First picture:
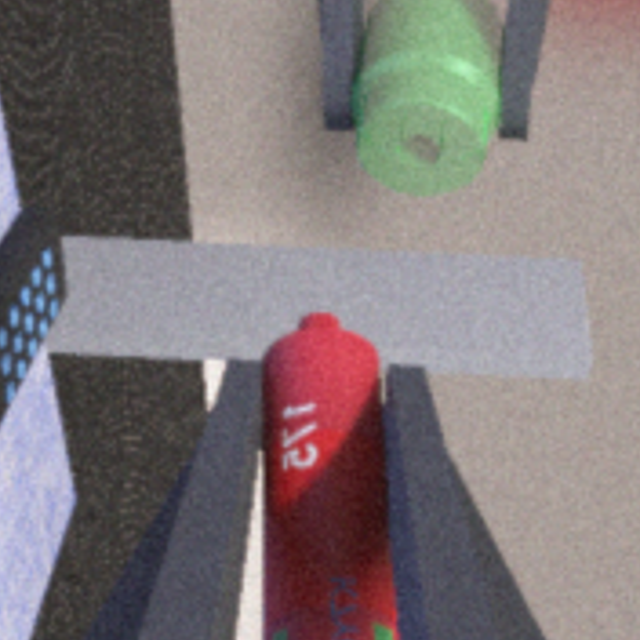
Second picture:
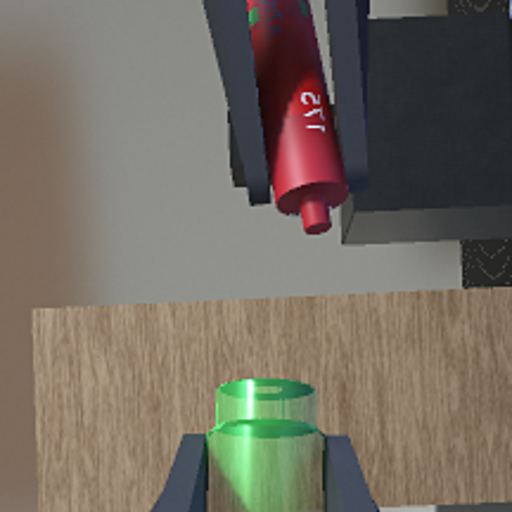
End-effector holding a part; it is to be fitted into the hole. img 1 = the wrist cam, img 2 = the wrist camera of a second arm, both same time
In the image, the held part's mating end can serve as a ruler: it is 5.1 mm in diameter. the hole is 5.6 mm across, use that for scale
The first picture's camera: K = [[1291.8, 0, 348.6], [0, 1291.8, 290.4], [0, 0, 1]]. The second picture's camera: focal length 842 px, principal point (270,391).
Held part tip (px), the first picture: (318,325)
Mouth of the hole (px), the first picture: (419,151)
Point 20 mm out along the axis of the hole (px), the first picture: (404,264)
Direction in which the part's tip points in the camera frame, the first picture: [-0.05, -0.75, 0.65]
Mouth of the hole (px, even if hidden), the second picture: (266,389)
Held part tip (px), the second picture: (318,229)
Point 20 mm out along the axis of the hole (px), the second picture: (267,279)
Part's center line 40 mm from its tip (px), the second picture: (280,37)
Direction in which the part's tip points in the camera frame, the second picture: [0.17, 0.96, -0.23]
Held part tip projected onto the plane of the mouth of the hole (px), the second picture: (319,390)
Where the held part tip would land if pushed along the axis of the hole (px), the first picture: (351,150)
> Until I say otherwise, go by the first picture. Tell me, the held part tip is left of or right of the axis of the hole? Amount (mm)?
Left, 8.9 mm
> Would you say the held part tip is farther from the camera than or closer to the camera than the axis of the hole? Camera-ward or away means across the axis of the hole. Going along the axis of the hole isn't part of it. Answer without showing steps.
Farther
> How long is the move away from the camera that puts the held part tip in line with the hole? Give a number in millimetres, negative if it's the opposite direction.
-1.7
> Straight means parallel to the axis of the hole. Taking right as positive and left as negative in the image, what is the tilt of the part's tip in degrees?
-10°
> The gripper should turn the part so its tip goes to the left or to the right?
So the tip goes to the right.
